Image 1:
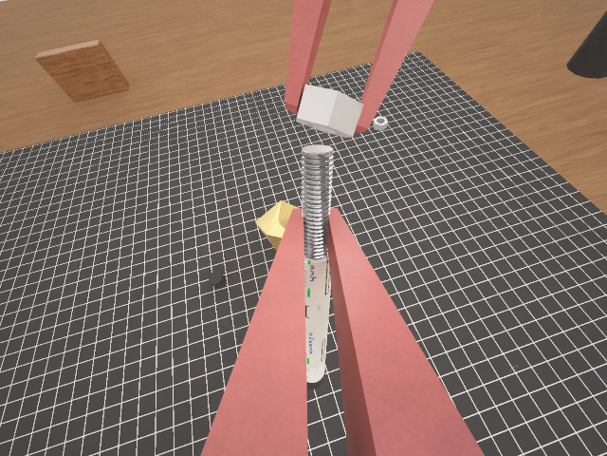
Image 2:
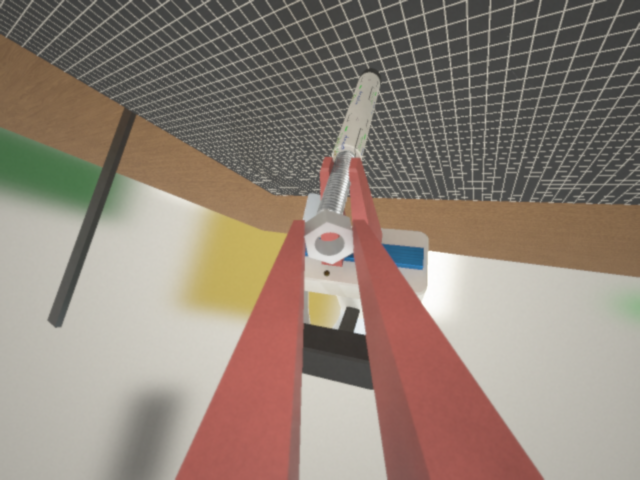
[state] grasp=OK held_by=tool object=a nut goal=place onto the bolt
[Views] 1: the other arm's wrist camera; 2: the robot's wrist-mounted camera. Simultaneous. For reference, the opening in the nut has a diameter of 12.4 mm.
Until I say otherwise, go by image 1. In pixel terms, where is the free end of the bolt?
(317, 148)

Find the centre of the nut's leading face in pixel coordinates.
(323, 129)

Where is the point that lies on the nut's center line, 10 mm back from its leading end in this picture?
(332, 98)

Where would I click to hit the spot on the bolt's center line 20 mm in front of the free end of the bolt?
(319, 84)

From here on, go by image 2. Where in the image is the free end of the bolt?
(328, 218)

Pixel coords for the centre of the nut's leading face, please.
(328, 230)

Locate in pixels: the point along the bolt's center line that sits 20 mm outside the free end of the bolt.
(317, 254)

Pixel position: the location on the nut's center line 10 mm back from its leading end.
(329, 244)

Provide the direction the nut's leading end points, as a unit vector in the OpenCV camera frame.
[-0.02, -0.61, 0.79]

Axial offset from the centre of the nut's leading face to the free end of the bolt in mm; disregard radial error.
7 mm

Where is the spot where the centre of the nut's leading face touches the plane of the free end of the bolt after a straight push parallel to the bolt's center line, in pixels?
(331, 219)

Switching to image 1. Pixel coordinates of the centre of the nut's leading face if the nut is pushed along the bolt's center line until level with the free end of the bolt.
(322, 148)

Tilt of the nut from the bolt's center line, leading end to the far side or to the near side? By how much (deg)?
near side, 15°

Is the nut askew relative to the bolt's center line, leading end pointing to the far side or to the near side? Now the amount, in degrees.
near side, 15°

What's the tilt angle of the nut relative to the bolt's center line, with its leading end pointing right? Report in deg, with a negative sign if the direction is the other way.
-16

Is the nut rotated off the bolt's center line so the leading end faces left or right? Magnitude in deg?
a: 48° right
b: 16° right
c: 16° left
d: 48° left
c

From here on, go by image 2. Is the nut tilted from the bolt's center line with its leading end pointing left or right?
left
